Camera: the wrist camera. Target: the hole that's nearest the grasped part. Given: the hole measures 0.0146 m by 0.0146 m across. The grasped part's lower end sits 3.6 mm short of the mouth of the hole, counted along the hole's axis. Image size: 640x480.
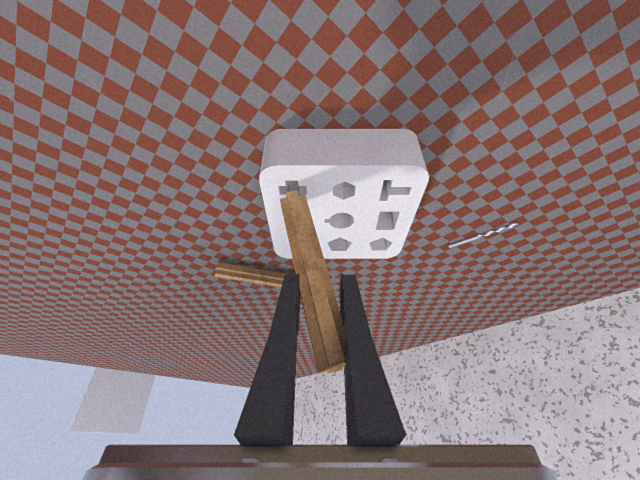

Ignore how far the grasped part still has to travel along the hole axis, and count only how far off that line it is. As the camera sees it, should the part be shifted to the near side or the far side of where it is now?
the near side

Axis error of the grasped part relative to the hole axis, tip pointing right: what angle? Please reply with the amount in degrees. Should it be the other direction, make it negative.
-13

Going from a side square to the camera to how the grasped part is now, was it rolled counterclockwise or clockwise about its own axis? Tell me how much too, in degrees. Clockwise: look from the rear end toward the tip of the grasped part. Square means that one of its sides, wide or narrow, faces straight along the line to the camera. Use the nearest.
Clockwise, 6°

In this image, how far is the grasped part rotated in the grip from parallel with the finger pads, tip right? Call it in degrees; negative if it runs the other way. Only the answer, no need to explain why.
-13
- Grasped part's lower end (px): (292, 200)
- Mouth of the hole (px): (292, 191)
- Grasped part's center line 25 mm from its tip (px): (301, 235)
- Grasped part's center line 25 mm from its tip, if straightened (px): (290, 237)
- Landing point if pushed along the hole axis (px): (293, 195)
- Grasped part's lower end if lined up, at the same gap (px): (292, 195)
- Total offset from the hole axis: 3.5 mm
